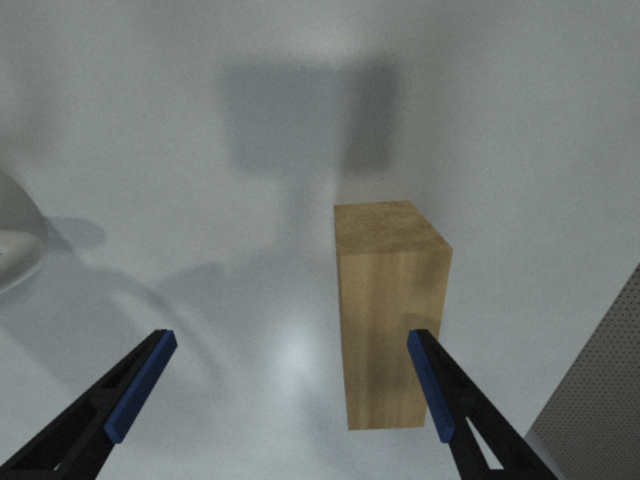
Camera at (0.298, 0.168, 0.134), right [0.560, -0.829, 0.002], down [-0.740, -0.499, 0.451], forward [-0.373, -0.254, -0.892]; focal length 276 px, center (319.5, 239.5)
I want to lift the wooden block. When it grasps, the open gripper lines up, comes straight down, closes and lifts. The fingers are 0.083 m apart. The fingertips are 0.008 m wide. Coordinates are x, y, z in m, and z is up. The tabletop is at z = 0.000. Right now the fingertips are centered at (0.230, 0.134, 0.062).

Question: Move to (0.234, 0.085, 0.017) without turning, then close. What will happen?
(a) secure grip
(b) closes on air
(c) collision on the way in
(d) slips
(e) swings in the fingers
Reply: a

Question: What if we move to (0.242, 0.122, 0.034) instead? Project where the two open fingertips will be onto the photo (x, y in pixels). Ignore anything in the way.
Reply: (241, 284) and (428, 284)
